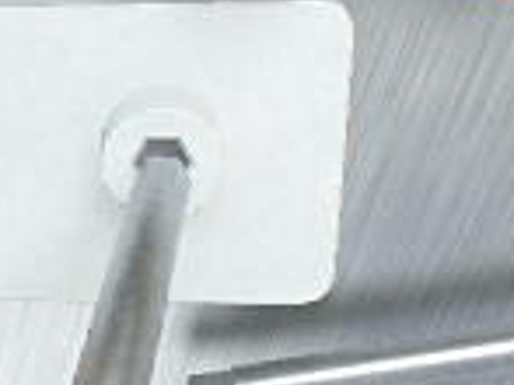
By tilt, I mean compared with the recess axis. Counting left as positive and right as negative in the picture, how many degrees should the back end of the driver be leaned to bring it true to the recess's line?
-8°
